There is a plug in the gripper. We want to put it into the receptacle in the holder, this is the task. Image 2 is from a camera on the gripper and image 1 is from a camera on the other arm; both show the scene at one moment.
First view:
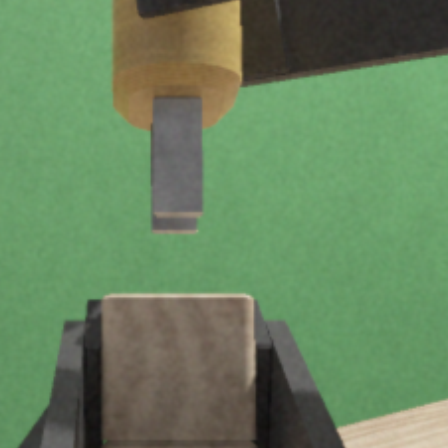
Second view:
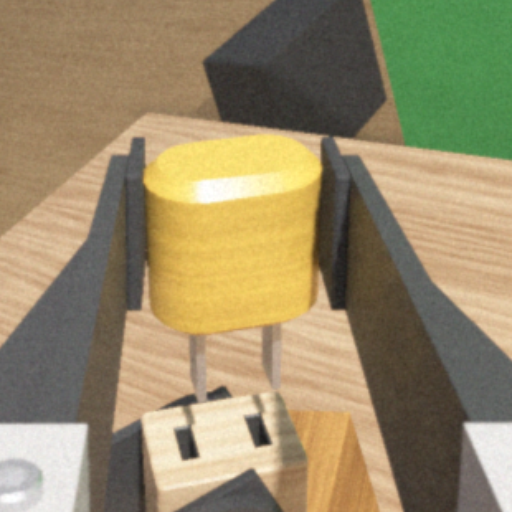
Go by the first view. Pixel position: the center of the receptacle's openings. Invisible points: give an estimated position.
[173, 306]

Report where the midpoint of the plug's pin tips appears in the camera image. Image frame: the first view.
[176, 225]

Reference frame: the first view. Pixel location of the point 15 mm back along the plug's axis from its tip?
[175, 116]

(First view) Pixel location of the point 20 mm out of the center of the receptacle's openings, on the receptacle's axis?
[171, 156]

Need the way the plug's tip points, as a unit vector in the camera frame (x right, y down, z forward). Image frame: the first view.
[0.00, 0.98, -0.20]

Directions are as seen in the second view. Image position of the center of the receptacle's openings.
[222, 436]

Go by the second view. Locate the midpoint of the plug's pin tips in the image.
[235, 384]

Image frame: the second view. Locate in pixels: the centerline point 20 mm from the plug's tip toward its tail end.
[233, 284]

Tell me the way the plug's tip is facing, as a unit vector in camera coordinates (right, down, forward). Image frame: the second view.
[0.02, 0.93, 0.36]

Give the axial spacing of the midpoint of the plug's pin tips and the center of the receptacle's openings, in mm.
11

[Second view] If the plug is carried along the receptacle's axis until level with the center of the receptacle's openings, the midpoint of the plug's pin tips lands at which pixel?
[235, 436]

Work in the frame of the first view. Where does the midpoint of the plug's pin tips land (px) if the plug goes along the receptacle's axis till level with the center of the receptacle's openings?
[176, 308]

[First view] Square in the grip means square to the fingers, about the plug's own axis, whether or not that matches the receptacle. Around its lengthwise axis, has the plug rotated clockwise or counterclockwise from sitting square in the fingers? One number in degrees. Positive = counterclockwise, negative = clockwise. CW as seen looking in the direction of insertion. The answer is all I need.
12

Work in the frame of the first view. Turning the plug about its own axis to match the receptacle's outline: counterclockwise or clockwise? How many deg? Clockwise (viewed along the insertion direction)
0 degrees

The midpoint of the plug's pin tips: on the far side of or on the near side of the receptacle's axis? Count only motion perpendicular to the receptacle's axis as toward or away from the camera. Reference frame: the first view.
Far side

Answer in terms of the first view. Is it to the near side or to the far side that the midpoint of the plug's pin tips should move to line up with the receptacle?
Near side
